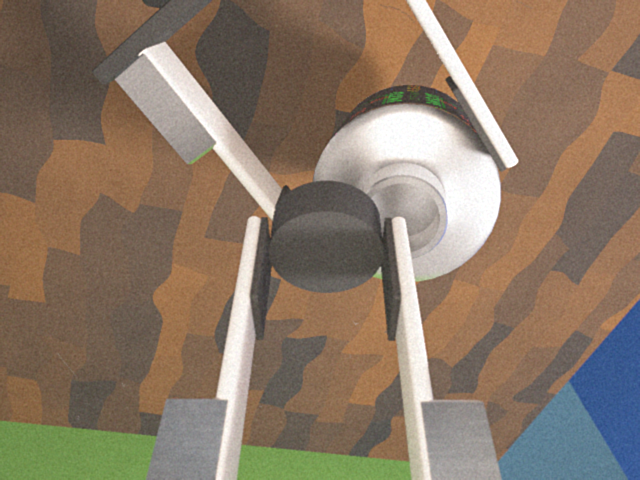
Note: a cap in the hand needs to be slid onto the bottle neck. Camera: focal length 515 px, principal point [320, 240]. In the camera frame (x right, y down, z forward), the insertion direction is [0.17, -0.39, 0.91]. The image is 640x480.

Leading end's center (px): [326, 223]

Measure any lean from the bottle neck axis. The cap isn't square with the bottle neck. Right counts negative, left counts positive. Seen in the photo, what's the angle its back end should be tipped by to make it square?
12°

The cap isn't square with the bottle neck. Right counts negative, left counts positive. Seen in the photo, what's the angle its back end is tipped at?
-12°

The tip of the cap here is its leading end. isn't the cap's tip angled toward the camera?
yes
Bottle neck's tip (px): [401, 219]
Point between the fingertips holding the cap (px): [326, 239]
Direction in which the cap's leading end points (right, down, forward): [0.02, -0.69, 0.73]
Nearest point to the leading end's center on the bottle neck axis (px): [401, 228]
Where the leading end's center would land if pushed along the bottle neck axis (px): [330, 214]

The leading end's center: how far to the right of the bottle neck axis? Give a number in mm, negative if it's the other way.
-25.8
